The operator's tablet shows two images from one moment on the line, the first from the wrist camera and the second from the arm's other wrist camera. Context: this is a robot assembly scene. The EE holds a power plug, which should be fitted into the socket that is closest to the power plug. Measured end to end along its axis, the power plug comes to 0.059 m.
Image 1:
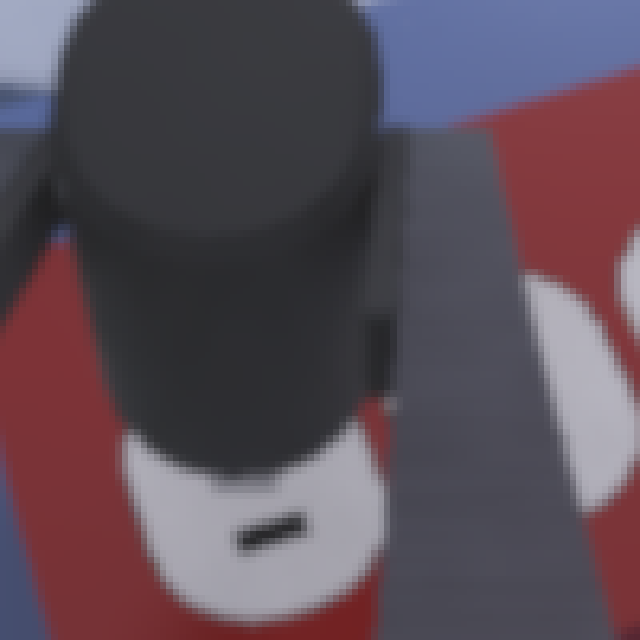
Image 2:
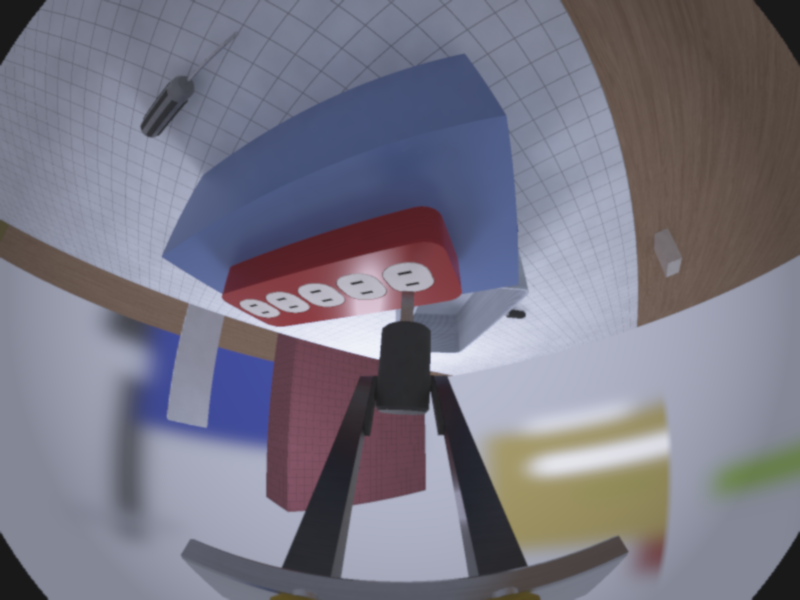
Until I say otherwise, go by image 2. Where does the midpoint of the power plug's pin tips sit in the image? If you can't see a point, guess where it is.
(407, 296)
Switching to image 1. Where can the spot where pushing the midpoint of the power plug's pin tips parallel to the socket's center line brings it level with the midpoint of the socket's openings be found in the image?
(259, 472)
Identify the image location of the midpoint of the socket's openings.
(252, 480)
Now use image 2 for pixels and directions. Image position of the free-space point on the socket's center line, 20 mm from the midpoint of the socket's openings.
(409, 312)
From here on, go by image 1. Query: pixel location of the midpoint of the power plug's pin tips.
(248, 428)
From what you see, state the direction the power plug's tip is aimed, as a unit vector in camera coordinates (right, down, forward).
[-0.05, 0.68, 0.74]
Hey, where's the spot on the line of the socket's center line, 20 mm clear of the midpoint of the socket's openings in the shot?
(231, 393)
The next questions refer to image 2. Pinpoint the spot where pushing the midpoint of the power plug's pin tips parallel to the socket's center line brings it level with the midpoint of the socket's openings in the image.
(407, 279)
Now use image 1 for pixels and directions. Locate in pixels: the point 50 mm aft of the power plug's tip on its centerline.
(221, 153)
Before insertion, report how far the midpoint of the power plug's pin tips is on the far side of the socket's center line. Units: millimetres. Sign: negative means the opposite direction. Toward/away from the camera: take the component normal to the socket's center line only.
0.8
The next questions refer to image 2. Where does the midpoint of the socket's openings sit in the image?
(408, 278)
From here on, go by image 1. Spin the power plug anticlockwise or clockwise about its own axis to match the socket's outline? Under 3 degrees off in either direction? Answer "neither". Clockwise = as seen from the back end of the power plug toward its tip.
anticlockwise
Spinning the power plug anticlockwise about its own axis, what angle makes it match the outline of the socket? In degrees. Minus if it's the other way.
20
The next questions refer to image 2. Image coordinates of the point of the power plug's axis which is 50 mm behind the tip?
(403, 393)
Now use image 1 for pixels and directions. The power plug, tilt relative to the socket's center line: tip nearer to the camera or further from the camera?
further
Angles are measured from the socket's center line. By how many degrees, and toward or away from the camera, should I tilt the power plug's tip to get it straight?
2 degrees, toward the camera.
